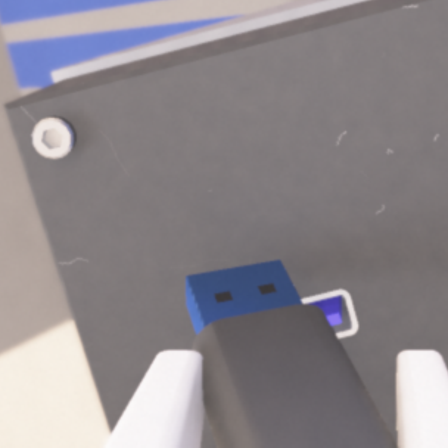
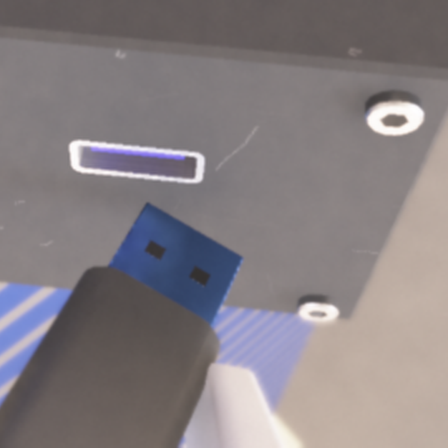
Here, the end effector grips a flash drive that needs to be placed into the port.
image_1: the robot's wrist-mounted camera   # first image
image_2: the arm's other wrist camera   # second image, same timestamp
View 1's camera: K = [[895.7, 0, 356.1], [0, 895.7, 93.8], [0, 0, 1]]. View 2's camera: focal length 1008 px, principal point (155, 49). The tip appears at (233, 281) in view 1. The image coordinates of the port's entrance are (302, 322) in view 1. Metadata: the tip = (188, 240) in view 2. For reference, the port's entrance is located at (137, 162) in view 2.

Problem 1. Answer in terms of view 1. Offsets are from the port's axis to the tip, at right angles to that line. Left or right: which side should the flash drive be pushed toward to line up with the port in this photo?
right
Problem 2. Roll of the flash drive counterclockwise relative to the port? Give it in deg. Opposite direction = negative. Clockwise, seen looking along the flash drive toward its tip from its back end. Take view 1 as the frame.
-14.6
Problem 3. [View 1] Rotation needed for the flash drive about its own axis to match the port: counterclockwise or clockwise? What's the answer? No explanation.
Counterclockwise
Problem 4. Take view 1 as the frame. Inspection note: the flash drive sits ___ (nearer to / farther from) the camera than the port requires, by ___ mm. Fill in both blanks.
Nearer to, 4.9 mm
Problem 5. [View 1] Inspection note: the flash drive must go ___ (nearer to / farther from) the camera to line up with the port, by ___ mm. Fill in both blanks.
Farther from, 4.9 mm
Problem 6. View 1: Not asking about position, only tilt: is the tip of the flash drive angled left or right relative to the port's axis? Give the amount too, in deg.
Left, 24.2°
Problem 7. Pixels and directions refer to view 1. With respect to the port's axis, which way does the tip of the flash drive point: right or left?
Left
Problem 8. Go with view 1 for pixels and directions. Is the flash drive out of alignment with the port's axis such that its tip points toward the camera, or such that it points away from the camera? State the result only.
Toward
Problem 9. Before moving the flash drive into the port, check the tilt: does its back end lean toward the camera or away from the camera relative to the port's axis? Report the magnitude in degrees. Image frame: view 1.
Away, 10.4°
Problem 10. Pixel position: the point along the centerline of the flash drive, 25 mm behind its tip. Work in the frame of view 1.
(294, 422)
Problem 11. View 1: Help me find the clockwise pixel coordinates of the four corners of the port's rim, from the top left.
(250, 316), (344, 293), (353, 329), (260, 352)
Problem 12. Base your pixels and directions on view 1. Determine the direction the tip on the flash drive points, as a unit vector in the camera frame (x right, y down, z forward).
[-0.36, -0.39, 0.85]
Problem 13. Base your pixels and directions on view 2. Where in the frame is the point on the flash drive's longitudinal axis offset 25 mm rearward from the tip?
(93, 421)
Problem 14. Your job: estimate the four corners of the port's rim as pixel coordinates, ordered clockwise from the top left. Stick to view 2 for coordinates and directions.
(76, 143), (198, 156), (195, 179), (78, 167)
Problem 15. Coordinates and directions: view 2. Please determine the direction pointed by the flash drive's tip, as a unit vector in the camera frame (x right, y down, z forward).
[0.37, -0.50, 0.79]
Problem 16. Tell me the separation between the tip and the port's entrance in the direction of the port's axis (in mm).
4.0 mm
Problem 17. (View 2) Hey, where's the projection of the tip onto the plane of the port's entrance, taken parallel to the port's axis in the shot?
(191, 207)
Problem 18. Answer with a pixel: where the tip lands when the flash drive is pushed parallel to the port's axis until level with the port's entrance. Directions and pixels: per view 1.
(237, 270)
